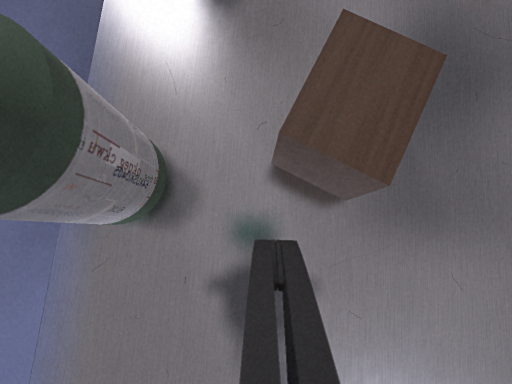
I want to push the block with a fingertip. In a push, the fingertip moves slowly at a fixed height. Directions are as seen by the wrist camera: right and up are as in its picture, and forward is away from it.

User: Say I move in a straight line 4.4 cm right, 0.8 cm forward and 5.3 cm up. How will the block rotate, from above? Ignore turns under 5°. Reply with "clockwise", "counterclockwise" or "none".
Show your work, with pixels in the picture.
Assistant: The push goes from (275, 243) to (362, 131).
In the picture, it goes mostly up.
The center of mass is at (344, 118). Projected to the push's height, it's at (357, 102).
The push's line passes right of the center of mass.
Pushing up, right of the center of mass, turns it counterclockwise.
Answer: counterclockwise

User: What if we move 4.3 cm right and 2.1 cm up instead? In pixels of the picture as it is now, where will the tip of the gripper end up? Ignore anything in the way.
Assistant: (368, 198)

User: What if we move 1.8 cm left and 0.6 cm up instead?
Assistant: (236, 231)
